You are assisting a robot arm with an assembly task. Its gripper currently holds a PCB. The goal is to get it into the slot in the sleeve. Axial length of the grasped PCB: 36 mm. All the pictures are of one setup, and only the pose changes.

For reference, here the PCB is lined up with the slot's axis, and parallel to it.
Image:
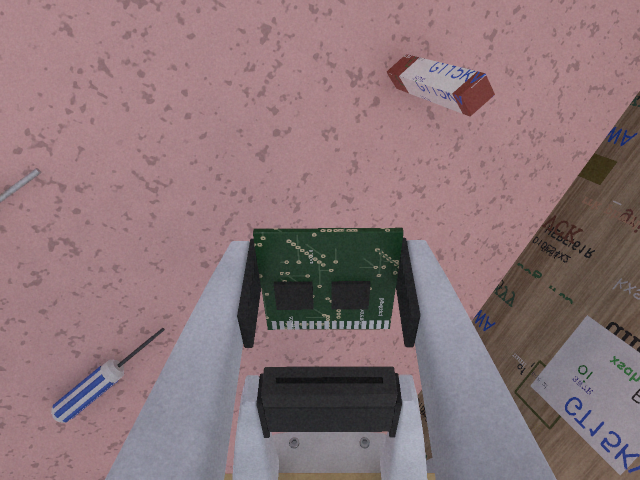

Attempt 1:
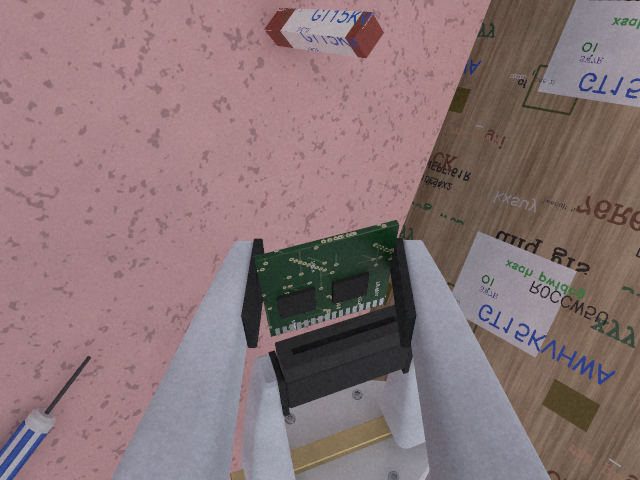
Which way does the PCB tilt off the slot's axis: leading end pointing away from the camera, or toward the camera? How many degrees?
6° away

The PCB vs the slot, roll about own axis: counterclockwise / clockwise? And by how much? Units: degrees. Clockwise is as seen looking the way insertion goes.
2° clockwise

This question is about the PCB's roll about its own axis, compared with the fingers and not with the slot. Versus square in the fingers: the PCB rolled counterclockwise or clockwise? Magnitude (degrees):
18° counterclockwise
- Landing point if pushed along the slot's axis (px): [328, 341]

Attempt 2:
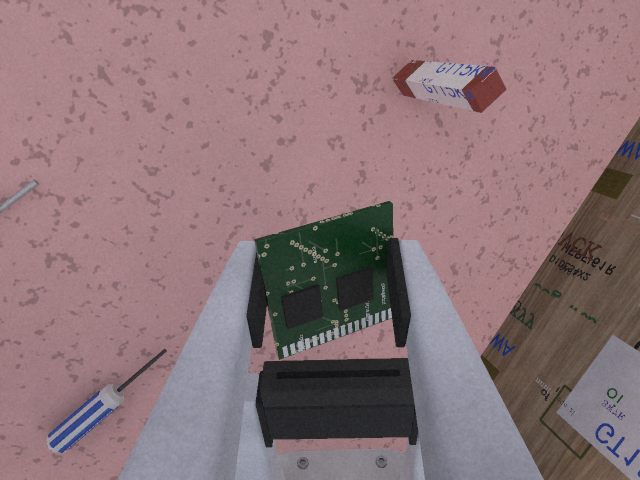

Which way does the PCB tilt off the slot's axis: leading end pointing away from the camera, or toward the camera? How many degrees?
6° toward

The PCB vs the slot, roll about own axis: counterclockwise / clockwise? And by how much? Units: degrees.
24° counterclockwise

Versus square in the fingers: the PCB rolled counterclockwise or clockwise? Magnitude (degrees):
23° counterclockwise
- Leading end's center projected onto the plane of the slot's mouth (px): [338, 362]

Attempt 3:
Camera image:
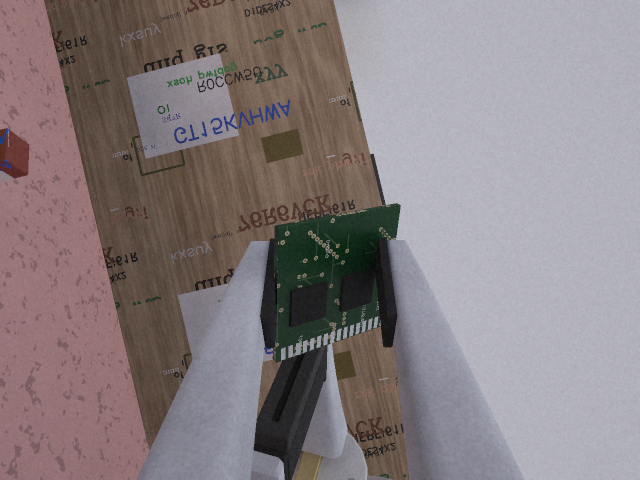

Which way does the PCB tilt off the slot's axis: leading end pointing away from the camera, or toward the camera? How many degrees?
11° toward

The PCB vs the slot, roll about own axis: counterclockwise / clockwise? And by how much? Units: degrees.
43° clockwise

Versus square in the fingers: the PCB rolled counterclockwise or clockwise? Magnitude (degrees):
32° counterclockwise
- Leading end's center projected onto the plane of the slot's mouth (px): [329, 399]

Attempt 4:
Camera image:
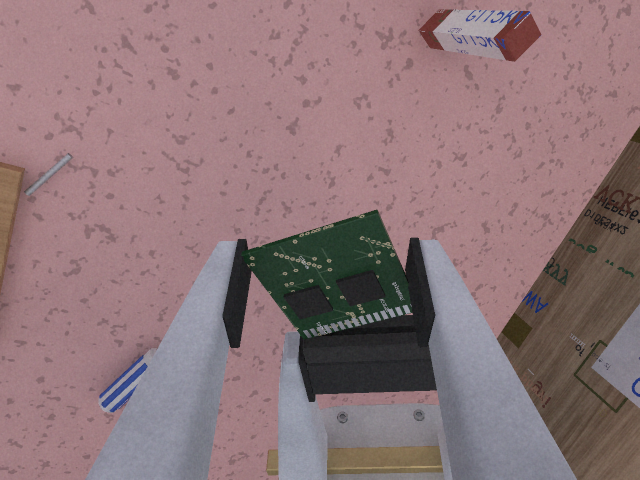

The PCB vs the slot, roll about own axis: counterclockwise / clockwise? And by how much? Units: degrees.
1° counterclockwise

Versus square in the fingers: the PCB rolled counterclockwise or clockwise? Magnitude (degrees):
0°
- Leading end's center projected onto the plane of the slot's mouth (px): [361, 334]

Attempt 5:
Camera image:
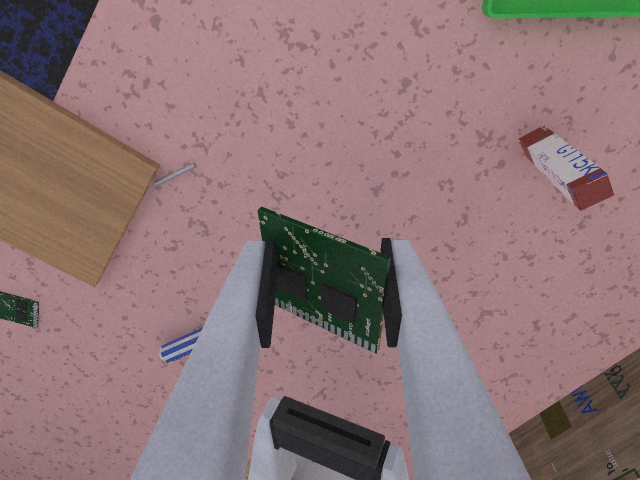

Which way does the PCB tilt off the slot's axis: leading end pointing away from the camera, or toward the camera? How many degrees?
1° away

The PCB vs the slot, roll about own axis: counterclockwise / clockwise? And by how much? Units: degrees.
7° clockwise

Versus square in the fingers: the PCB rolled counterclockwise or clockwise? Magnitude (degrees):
30° clockwise
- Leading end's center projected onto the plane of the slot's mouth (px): [325, 431]

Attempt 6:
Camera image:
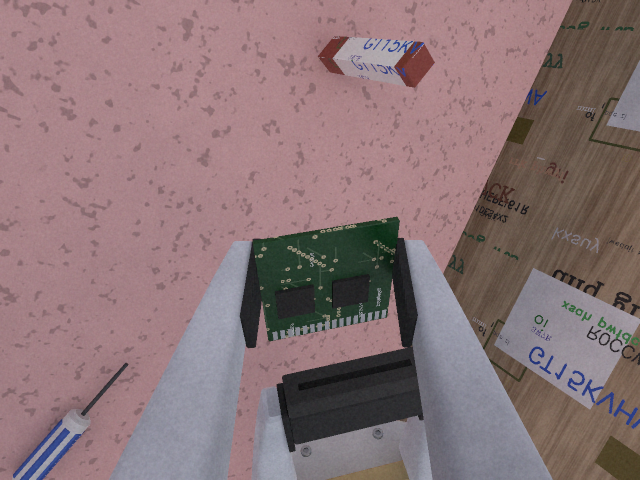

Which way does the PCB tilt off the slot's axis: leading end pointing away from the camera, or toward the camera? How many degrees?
0°

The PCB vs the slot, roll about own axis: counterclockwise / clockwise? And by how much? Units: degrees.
1° counterclockwise

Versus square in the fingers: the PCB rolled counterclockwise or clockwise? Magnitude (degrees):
14° counterclockwise
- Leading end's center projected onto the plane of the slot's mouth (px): [330, 360]

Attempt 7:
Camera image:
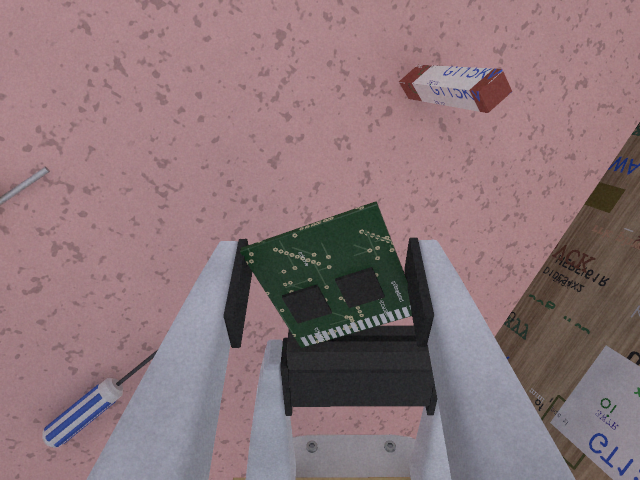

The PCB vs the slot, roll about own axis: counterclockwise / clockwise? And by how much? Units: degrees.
1° counterclockwise

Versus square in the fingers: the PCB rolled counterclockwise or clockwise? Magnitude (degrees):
1° counterclockwise
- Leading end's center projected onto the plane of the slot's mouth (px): [357, 346]
